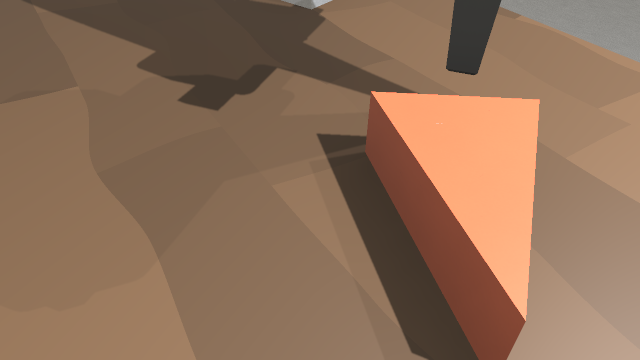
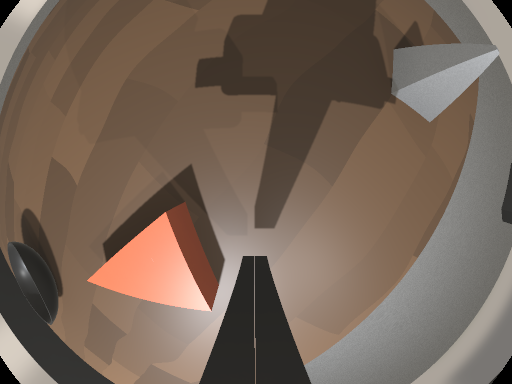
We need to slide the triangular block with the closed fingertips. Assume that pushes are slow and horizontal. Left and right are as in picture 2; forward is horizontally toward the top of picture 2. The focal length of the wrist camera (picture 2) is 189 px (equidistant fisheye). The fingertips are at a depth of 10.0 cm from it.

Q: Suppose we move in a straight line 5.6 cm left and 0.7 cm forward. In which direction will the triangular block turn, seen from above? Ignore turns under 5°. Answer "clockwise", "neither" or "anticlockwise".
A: anticlockwise

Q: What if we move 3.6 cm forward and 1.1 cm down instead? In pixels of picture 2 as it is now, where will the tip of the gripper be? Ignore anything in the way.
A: [254, 199]
